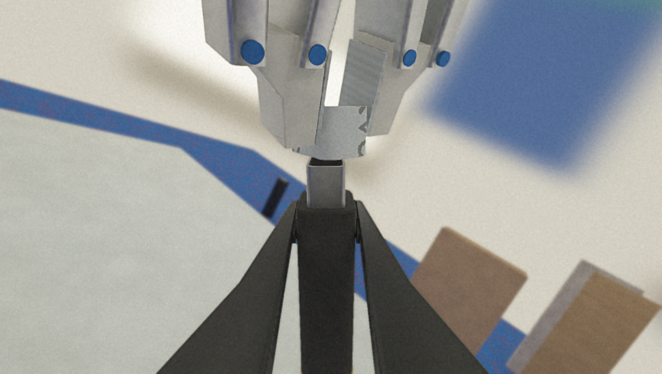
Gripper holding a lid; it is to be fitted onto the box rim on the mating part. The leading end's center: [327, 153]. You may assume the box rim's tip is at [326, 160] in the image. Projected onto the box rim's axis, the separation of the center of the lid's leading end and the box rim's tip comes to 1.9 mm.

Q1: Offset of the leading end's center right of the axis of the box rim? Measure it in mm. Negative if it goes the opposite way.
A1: 0.3

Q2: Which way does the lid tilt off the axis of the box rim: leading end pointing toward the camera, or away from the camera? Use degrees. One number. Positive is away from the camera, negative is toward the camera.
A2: 0

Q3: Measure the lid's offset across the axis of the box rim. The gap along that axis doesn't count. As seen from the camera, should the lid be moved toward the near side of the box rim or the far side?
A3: near

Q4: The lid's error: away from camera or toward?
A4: Away from the camera.

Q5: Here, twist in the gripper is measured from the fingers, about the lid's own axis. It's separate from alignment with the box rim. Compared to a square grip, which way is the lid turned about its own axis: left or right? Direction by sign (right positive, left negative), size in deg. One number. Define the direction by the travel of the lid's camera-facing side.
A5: 0

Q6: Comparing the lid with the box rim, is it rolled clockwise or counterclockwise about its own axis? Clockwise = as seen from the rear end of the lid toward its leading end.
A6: Counterclockwise

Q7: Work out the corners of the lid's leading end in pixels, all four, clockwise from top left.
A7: [287, 150], [328, 146], [371, 156], [325, 161]

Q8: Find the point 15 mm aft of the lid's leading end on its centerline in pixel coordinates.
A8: [327, 106]

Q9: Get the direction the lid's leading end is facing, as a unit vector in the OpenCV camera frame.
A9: [0.00, 0.96, 0.27]

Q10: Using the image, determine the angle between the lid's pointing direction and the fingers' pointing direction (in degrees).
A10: 21°

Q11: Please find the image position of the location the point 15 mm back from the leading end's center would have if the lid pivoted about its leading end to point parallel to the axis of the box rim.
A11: [327, 106]

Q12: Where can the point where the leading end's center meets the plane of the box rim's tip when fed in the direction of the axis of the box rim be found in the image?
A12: [327, 159]

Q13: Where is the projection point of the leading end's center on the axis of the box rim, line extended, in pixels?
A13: [326, 154]
